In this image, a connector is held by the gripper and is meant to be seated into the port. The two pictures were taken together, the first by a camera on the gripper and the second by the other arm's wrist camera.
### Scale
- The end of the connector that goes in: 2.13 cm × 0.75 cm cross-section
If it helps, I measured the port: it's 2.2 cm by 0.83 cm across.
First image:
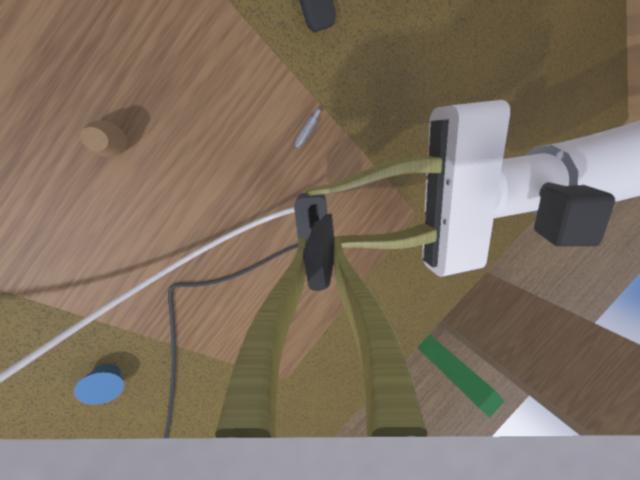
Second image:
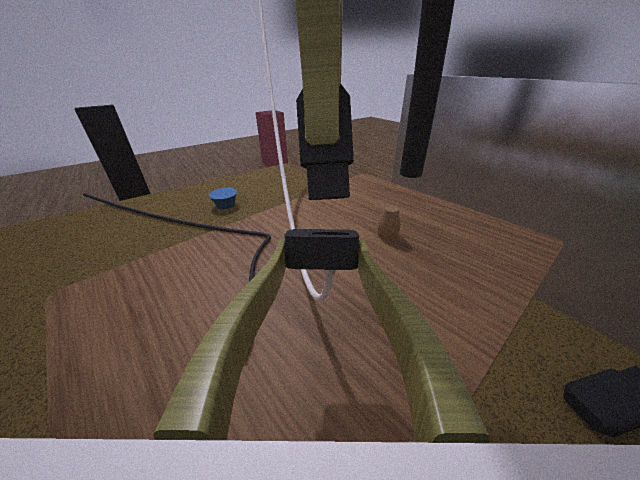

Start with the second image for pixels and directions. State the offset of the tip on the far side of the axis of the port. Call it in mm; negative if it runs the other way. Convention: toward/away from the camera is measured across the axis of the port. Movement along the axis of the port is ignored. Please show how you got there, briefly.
The second image: tip at (329,198), port at (330,233)
The first image: tip at (328,227), port at (313,218)
Let g be the gap along the axis, d the offset away from the second image's camera, and s the offset to the right in the second image
s ≈ -1.1 mm
In the second image it looks 18.3 mm out along the axis: 0.98 g + 0.19 d = 18.3
In the first image it looks 10.4 mm across the axis (right is positive): -0.99 d - 0.15 s = 10.4
Solving: g = 20.7 mm, d = -10.3 mm
=> -10.3
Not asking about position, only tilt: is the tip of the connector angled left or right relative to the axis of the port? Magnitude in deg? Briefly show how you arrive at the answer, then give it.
Tip at (329,198)
20 mm back along its center line: (326,160)
If it were straight, that would be at (329,159)
The difference has a component of 3.0 px left
At about 1.93 px/mm, that's 3.0 / 1.93 = 1.6 mm
Its rear end leans asin(1.6 / 20) = 5° that way, so its tip points right
=> 5° right
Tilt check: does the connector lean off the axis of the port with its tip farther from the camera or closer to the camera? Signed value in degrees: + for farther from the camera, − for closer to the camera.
-9
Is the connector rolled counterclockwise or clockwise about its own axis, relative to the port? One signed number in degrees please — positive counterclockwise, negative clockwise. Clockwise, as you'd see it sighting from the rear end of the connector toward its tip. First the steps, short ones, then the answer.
Across its tip, its midline runs from (309,199) to (349,197)
Matched to the port, that would run from (309,200) to (349,197)
So it's rolled about 1° counterclockwise
=> +1
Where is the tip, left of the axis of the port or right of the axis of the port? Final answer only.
Left
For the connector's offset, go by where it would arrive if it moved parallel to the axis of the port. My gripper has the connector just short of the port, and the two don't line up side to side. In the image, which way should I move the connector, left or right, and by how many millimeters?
Right, 1.1 mm
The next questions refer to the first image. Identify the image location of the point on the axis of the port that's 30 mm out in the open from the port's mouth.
(312,232)
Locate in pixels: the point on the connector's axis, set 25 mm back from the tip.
(323,245)
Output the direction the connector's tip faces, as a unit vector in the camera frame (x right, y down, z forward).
[0.14, -0.46, 0.88]
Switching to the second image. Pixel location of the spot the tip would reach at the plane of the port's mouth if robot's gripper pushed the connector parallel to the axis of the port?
(328,236)
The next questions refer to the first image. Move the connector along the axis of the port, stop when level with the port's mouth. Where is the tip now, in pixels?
(327,218)
